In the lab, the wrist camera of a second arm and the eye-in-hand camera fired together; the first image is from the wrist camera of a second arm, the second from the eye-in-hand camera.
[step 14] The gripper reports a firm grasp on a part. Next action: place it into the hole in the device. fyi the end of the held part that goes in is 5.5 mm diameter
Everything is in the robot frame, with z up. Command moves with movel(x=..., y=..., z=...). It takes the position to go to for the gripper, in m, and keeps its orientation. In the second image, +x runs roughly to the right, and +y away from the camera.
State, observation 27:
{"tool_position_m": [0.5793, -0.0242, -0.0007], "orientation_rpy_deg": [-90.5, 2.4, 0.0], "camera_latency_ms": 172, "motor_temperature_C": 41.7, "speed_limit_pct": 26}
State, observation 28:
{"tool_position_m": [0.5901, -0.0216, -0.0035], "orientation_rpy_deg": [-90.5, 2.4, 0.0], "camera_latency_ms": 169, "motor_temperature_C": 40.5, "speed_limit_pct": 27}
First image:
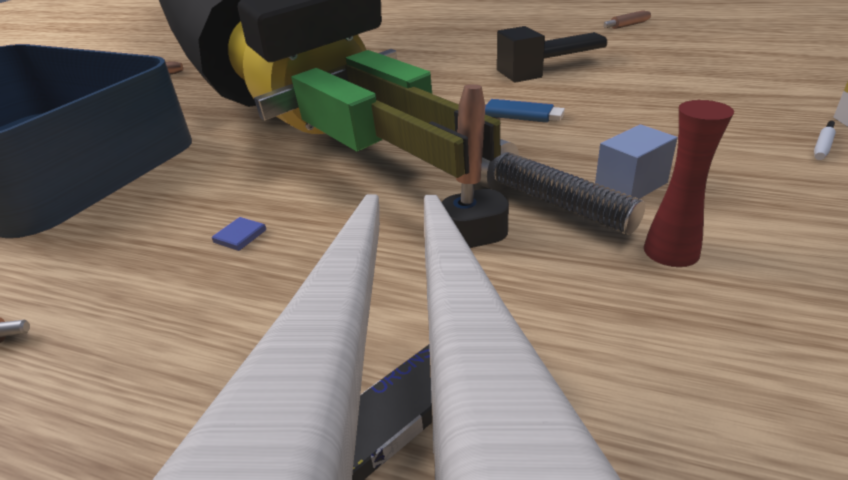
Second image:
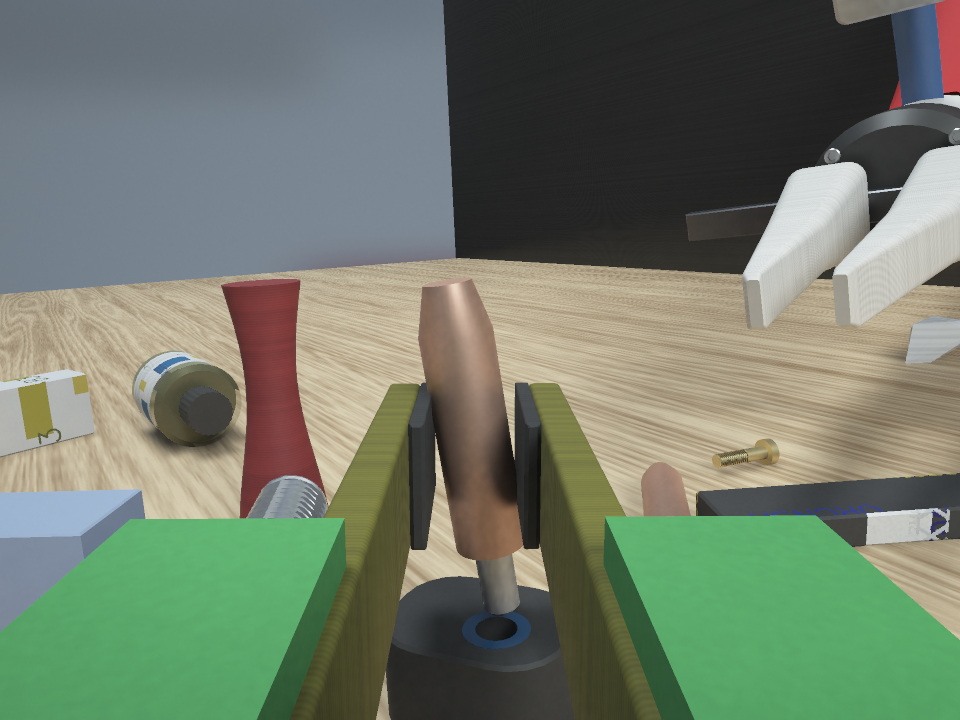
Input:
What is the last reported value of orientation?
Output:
[-90.5, 2.4, 0.0]

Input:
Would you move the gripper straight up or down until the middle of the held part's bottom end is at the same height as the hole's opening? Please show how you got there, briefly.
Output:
Now at [0.5901, -0.0216, -0.0035]
Move by [0.0000, 0.0000, -0.0016]
x: 0.5901 + 0.0000 = 0.5901
y: -0.0216 + 0.0000 = -0.0216
z: -0.0035 - 0.0016 = -0.0051
Final answer: movel(x=0.5901, y=-0.0216, z=-0.0051)
